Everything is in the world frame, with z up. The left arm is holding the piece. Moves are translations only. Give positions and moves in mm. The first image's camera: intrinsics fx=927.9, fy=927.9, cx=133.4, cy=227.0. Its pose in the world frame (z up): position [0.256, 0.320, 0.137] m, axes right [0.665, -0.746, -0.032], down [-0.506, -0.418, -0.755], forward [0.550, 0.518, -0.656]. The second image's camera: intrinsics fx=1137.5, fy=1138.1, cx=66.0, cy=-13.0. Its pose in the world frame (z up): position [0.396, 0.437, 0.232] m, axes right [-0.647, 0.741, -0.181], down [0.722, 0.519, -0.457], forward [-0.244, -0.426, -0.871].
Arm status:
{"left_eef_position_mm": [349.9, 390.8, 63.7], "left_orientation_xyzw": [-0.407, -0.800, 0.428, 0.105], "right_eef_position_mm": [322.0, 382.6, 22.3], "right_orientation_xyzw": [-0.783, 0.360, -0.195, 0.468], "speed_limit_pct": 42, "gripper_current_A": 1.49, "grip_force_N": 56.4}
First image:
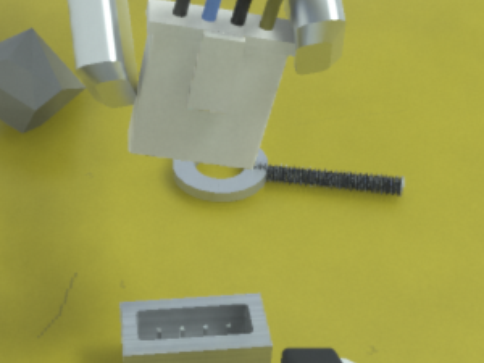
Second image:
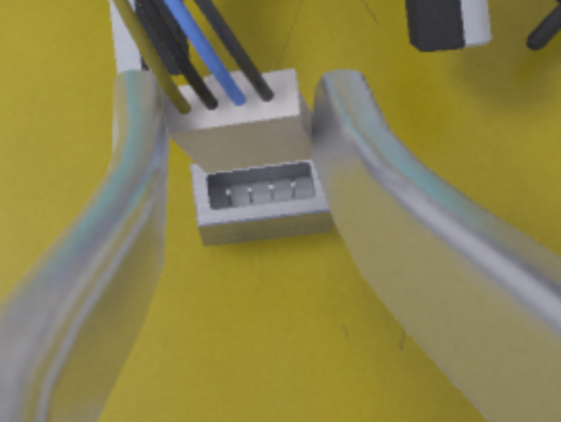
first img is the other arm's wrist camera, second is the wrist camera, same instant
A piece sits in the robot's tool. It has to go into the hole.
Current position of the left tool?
[349.9, 390.8, 63.7]

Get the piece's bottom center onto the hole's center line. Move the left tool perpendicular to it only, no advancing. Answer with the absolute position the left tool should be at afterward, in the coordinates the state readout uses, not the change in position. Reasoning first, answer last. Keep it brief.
Now at [349.9, 390.8, 63.7]
Move by [-2.7, -3.5, 0.0]
x: 349.9 - 2.7 = 347.2
y: 390.8 - 3.5 = 387.3
z: 63.7 + 0.0 = 63.7
Answer: [347.2, 387.3, 63.7]
